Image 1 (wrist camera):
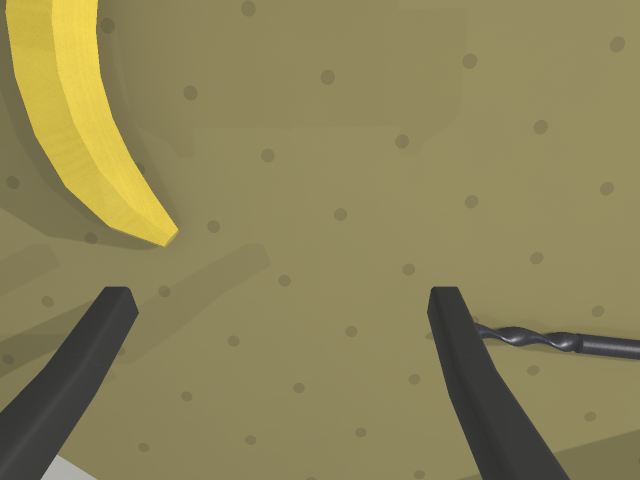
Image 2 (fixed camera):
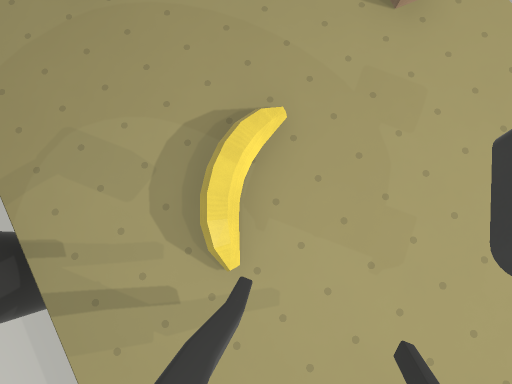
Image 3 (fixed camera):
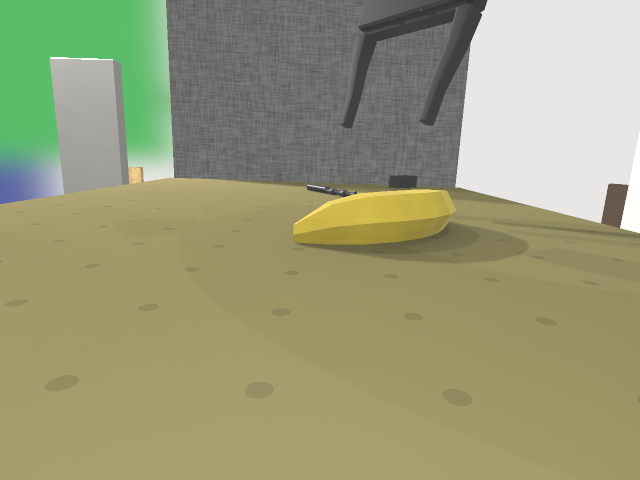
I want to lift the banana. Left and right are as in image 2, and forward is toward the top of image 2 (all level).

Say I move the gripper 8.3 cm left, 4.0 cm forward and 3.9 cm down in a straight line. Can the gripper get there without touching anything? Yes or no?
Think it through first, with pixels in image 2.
Path of the gripper's tip: (322, 318) to (196, 248)
Height above the table: 8.1 cm to 4.2 cm
Nothing is in the way.
Answer: Yes
